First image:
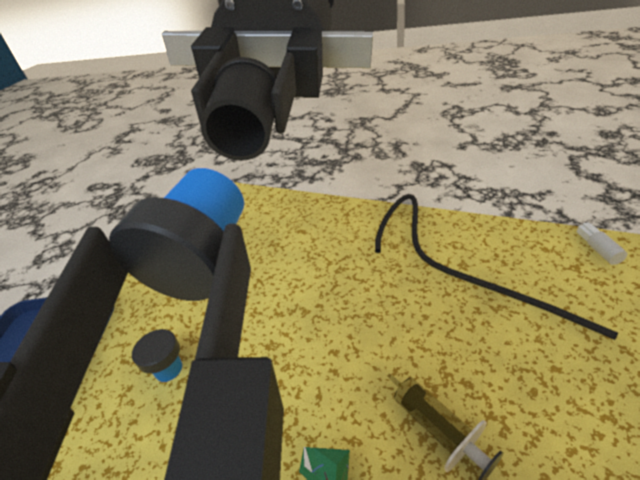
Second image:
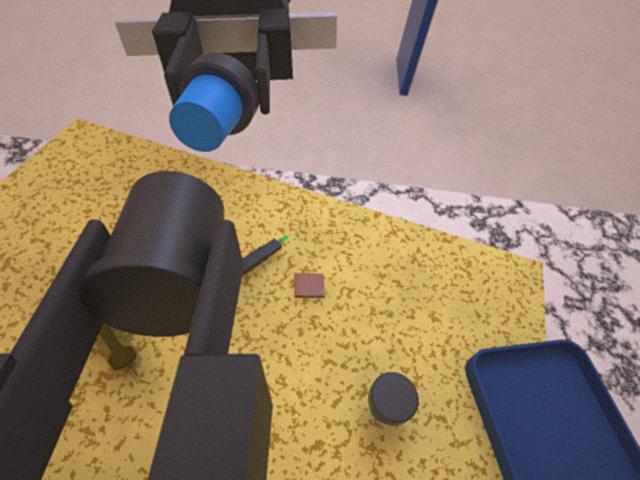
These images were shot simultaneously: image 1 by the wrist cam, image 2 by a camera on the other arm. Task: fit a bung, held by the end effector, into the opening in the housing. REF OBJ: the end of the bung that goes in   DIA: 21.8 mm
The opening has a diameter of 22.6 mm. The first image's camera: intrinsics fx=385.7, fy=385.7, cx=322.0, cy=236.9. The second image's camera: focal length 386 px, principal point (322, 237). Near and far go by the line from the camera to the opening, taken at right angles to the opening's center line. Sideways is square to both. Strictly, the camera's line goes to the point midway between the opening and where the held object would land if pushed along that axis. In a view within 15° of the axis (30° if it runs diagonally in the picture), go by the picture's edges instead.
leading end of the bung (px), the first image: (213, 194)
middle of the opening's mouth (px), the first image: (235, 131)
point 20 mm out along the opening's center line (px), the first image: (225, 162)
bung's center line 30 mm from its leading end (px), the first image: (163, 267)
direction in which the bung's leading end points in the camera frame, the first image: [0.25, -0.71, 0.66]
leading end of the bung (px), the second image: (196, 128)
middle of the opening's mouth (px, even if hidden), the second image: (178, 207)
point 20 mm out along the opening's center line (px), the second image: (189, 166)
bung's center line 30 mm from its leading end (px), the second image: (224, 89)
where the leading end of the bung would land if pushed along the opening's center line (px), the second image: (174, 202)
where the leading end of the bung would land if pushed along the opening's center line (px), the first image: (235, 126)
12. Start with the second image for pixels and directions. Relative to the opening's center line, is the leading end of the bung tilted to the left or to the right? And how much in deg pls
left, 12 degrees
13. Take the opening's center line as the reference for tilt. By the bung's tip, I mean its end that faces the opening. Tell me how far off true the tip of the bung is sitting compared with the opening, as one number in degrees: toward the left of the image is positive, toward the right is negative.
12°
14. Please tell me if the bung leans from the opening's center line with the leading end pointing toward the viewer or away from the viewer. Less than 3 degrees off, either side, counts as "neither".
away
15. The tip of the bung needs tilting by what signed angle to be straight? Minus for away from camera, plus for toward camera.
+6°
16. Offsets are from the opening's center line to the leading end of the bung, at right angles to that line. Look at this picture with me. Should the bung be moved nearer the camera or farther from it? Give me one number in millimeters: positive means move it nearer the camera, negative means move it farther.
-2 mm
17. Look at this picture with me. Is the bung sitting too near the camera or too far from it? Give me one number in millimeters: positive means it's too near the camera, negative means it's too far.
+2 mm
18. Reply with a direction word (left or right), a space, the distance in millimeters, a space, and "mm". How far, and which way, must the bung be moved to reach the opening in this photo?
right 1 mm
